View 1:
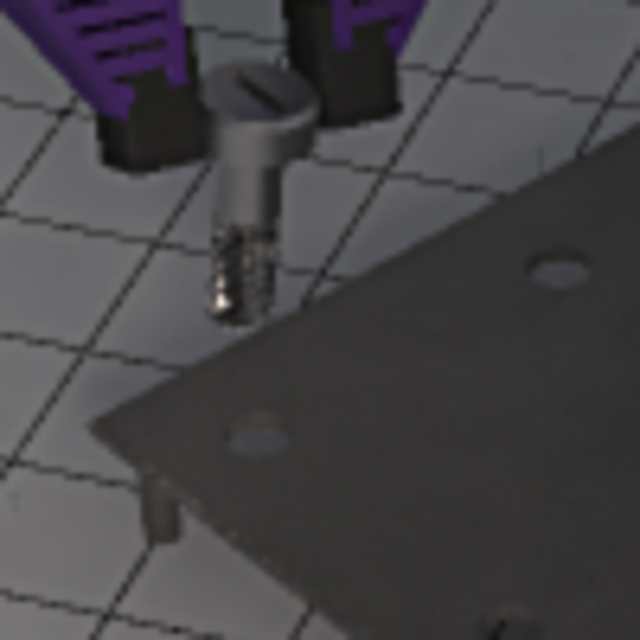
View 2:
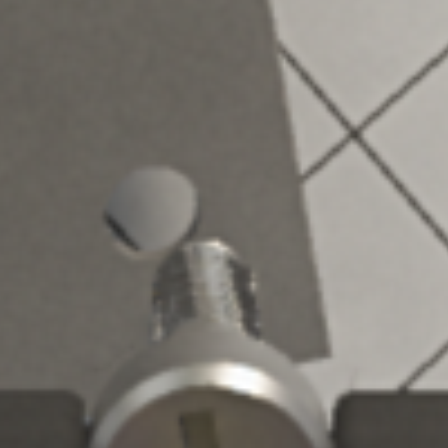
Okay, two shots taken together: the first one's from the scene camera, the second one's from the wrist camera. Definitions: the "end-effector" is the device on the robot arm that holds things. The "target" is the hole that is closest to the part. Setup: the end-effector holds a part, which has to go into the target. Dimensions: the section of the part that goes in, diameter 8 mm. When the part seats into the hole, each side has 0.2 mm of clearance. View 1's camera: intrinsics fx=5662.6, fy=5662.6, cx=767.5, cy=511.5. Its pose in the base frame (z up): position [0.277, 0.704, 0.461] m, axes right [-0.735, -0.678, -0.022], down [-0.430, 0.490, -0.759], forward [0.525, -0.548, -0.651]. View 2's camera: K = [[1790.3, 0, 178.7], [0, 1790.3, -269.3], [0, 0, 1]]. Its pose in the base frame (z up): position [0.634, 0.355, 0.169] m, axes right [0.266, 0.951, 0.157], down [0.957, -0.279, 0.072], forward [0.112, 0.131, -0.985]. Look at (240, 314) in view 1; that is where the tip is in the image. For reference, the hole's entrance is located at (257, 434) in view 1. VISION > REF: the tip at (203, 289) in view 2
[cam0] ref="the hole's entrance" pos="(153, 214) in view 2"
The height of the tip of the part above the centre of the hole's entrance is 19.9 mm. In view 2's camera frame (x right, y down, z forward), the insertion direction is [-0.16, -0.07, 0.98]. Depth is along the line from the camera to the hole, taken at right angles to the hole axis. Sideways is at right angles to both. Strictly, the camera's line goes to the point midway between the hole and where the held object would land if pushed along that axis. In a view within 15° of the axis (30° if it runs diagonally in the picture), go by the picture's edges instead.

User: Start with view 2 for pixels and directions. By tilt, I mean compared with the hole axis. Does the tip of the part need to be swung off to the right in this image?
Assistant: No.
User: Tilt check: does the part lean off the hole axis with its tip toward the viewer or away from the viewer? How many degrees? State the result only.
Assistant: 4 degrees away
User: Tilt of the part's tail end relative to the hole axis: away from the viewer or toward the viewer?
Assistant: toward
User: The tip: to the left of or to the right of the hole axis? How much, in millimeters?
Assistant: 1.3 mm right
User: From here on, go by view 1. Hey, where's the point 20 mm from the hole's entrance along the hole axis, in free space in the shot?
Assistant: (243, 307)
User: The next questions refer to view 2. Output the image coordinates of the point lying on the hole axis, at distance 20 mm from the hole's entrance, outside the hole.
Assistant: (190, 302)
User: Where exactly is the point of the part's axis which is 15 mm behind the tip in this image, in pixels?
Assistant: (206, 374)
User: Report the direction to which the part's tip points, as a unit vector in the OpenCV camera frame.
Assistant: [0.00, -0.07, 1.00]
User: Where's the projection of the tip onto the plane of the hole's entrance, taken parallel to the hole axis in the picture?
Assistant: (164, 203)
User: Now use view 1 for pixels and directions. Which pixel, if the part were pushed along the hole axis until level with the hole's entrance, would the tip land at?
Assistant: (253, 441)
